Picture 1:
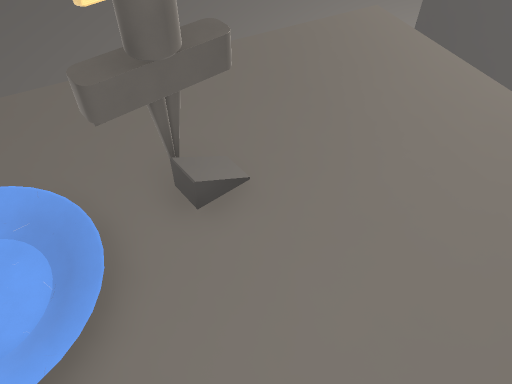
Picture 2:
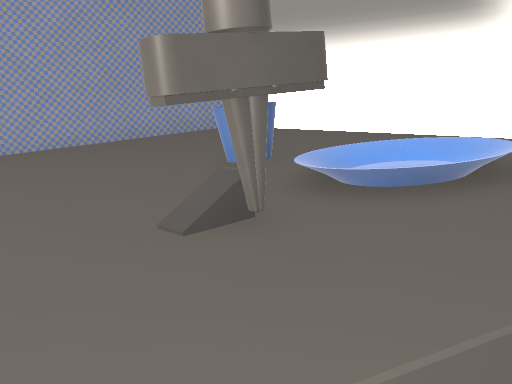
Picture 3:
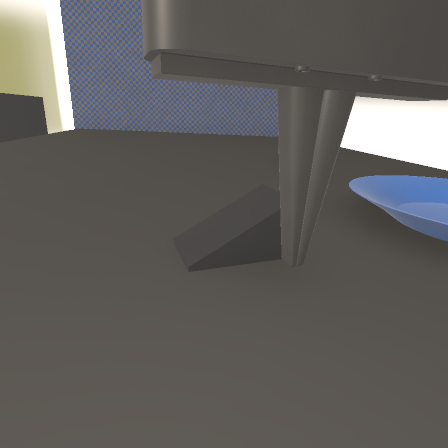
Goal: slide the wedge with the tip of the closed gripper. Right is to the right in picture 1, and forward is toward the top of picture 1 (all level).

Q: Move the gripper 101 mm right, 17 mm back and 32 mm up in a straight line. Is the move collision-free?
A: No.
